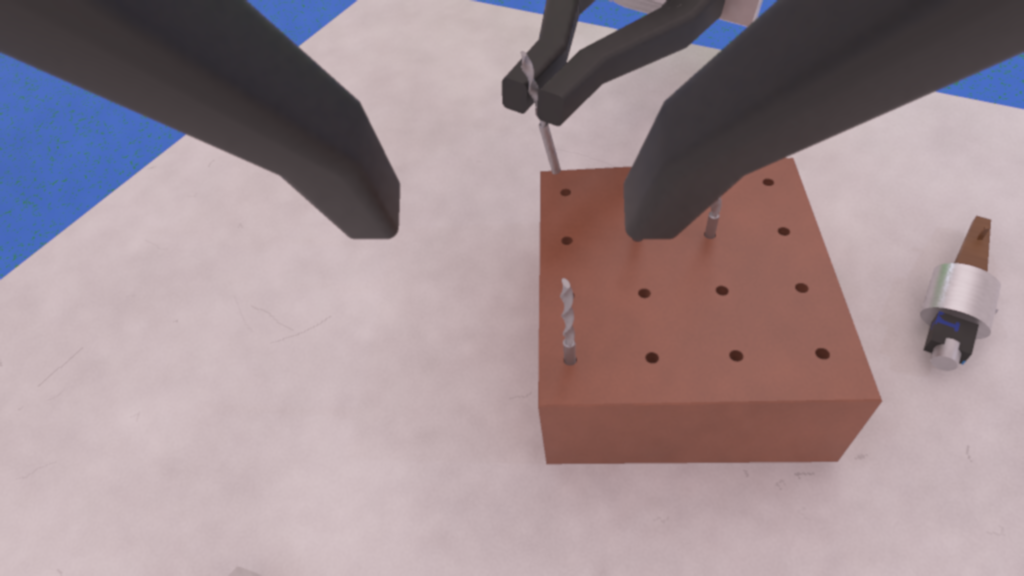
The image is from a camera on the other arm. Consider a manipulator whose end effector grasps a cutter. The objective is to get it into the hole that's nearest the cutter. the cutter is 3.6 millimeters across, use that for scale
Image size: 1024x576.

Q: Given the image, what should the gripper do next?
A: Swing the cutter's tail end 9.3° to the right, pivoting on its leading end. Shift the cutter 3.0 mm to the right and 1.7 mm nearer to the camera. Then guide it straight in.
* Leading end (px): (556, 171)
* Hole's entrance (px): (565, 192)
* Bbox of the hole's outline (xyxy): [560, 188, 571, 196]
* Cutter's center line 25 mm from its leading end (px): (541, 117)
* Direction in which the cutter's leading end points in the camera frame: [0.26, 0.59, 0.76]
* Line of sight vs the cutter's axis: 48.7°
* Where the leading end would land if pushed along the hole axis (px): (557, 189)
